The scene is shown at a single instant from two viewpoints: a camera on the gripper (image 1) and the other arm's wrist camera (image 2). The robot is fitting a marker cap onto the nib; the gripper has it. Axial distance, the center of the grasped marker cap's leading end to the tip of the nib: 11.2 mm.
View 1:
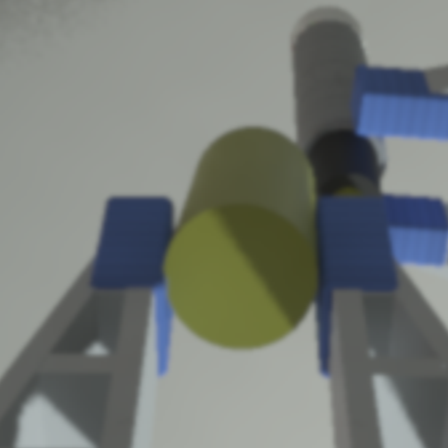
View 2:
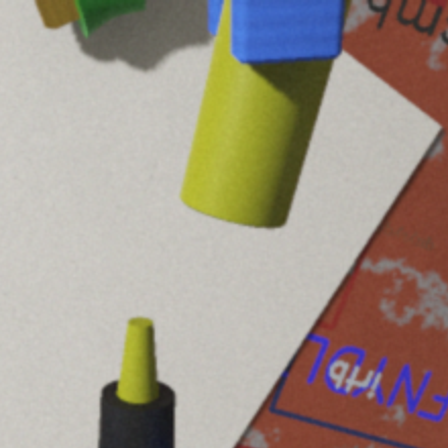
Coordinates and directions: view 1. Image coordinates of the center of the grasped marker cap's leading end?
[253, 184]

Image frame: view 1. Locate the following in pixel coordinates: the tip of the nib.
[352, 238]

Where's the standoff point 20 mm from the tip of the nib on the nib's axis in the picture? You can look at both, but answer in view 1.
[361, 308]

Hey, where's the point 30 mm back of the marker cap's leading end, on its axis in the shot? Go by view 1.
[243, 254]

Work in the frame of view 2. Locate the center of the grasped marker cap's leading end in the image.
[232, 211]

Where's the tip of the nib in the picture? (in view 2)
[140, 321]

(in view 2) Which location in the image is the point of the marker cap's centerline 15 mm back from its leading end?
[261, 100]

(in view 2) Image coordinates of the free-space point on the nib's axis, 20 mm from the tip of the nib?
[145, 170]

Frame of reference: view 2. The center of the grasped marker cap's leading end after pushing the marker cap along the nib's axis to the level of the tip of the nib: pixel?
[226, 286]

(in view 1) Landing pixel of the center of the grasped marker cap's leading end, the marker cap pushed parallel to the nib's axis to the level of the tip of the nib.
[254, 150]

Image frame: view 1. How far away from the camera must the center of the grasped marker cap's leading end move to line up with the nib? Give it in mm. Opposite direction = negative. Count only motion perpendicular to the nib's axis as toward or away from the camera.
15.0

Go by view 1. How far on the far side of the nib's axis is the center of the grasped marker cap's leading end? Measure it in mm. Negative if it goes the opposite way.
-15.0

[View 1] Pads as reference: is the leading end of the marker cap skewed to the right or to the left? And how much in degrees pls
right, 2 degrees

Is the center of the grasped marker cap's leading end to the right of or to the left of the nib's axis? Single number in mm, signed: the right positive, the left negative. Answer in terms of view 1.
-13.4

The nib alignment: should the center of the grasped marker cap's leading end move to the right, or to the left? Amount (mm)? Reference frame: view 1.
right, 13.4 mm

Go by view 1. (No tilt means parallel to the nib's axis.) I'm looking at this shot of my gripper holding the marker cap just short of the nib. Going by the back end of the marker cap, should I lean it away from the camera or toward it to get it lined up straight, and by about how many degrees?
Away from the camera, 11°

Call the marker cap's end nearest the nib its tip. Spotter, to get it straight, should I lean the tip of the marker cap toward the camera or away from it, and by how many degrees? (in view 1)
Toward the camera, 11°
